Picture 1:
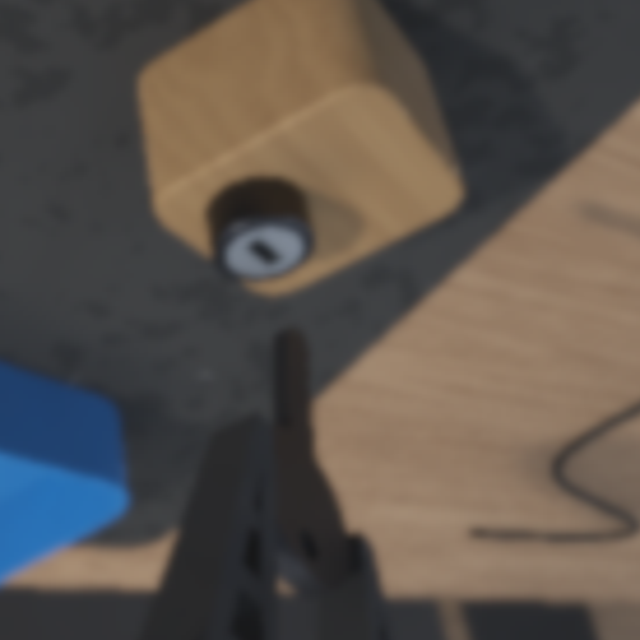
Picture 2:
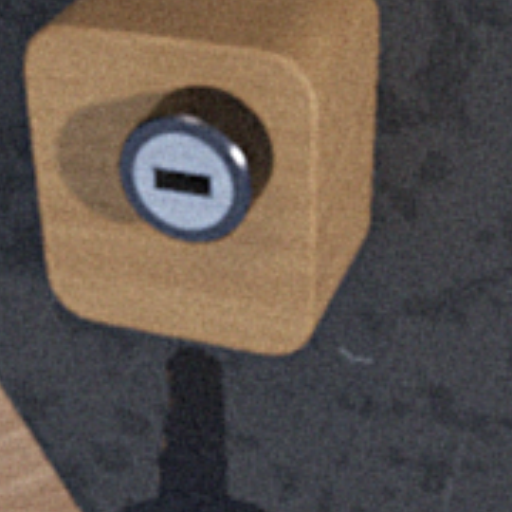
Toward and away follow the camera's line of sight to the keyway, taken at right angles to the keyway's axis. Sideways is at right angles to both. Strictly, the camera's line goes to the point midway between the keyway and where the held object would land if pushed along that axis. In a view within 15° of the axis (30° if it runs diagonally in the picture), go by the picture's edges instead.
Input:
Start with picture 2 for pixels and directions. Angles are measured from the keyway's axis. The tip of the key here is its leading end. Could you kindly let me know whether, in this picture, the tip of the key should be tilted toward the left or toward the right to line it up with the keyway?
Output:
The tip should be tilted toward the right.
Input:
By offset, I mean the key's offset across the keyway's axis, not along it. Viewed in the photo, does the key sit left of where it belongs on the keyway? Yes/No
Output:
No
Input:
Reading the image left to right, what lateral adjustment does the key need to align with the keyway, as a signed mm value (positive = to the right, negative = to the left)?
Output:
-12.9 mm
